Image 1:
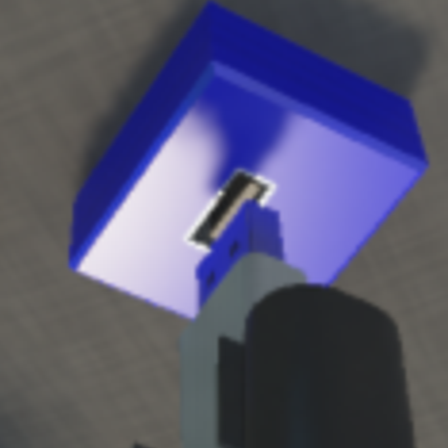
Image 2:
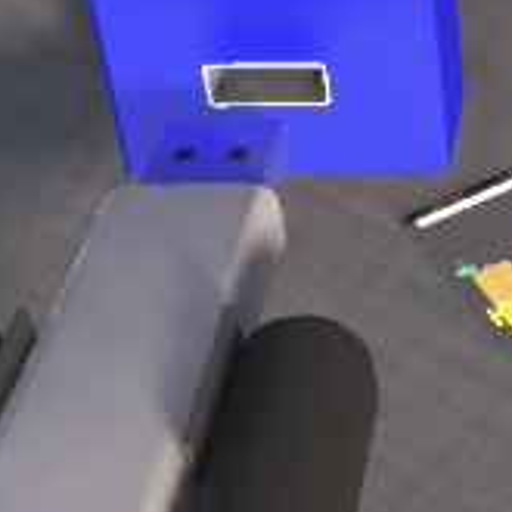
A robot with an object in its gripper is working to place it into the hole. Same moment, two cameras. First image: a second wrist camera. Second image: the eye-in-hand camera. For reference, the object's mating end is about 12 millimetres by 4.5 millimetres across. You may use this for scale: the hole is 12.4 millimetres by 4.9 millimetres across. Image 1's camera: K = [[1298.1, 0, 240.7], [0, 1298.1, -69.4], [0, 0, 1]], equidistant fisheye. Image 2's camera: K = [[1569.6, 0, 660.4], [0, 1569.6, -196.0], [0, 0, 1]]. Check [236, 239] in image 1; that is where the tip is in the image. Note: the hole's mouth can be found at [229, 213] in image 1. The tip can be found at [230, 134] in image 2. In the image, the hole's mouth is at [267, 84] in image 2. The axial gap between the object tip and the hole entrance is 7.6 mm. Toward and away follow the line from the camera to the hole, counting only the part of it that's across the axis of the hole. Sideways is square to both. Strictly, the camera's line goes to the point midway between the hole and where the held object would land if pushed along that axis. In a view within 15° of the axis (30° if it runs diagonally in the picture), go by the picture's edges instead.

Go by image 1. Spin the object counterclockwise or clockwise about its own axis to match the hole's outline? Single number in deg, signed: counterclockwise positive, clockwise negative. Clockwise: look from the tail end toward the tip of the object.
-1

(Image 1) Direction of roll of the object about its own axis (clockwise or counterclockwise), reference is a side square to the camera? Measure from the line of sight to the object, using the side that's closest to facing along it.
Clockwise

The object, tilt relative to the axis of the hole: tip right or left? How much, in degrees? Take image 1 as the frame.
0°

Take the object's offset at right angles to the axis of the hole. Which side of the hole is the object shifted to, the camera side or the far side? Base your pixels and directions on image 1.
The camera side, 2.0 mm.
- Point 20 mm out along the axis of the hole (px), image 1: [236, 325]
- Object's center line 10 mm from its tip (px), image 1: [241, 296]
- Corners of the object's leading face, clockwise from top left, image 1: [246, 196], [280, 210], [227, 280], [194, 267]
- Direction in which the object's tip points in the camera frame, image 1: [-0.05, -0.43, 0.90]
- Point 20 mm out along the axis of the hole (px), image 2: [218, 214]
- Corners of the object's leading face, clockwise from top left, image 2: [168, 118], [285, 116], [291, 151], [175, 153]
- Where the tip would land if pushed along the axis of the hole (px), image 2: [248, 89]
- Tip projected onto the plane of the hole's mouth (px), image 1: [234, 199]
